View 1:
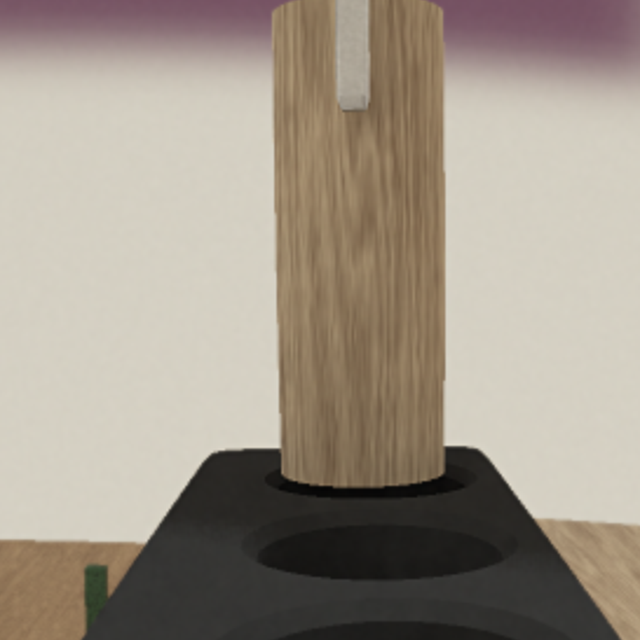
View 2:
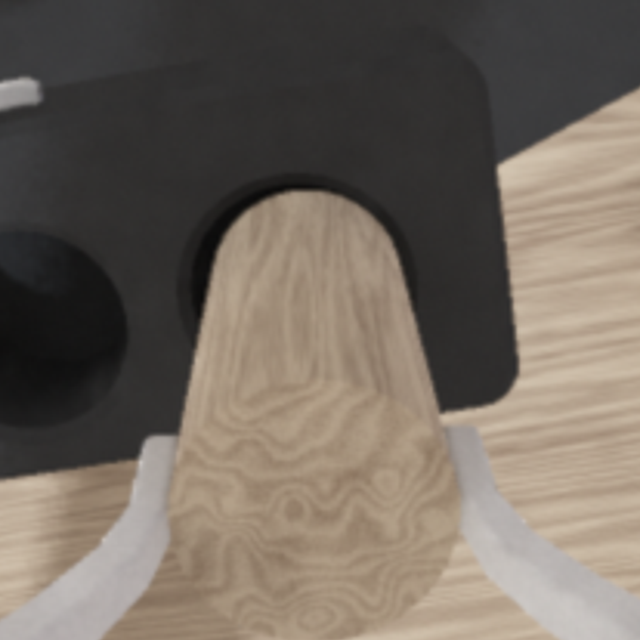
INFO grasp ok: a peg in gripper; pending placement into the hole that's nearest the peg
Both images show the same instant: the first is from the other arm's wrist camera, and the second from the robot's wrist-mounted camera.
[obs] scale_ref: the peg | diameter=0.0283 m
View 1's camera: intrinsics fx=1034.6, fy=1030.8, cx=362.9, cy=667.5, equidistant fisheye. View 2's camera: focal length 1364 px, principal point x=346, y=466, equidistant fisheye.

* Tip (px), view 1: x=362, y=470
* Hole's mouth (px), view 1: x=370, y=476
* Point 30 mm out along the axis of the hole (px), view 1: x=369, y=302
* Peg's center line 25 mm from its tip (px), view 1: x=361, y=327
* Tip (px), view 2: x=306, y=282
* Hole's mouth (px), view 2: x=297, y=291
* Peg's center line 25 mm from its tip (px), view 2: x=308, y=335
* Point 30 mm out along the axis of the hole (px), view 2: x=297, y=357
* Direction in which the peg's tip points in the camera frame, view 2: [-0.04, -0.41, 0.91]
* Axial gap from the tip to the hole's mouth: 0.7 mm
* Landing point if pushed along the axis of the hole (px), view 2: x=306, y=281
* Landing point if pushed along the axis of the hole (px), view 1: x=362, y=474

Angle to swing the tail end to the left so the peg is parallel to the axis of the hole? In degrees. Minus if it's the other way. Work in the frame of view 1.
0
